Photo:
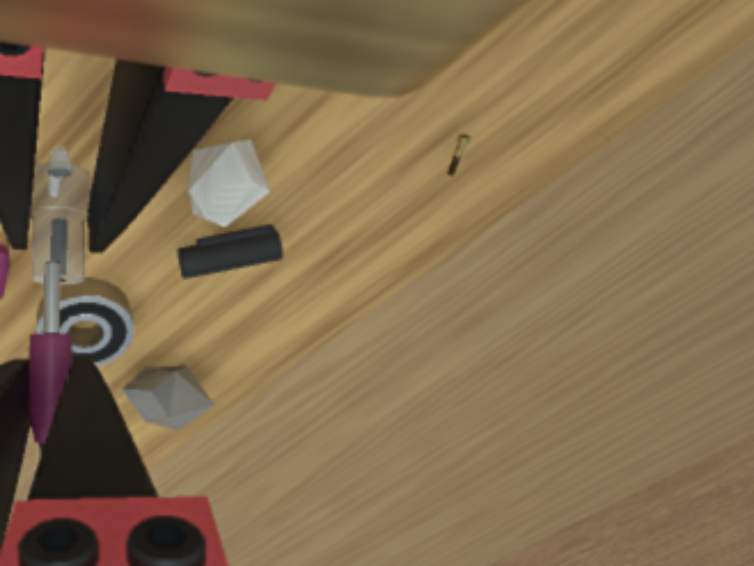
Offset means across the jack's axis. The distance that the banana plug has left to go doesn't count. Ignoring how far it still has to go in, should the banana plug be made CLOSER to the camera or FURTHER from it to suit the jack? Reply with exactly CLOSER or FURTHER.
FURTHER

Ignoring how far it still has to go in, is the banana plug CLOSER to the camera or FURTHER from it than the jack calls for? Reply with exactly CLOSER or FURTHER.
CLOSER

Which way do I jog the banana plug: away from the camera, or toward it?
away

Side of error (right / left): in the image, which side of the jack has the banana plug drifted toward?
Left

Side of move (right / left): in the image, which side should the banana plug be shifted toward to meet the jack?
Right
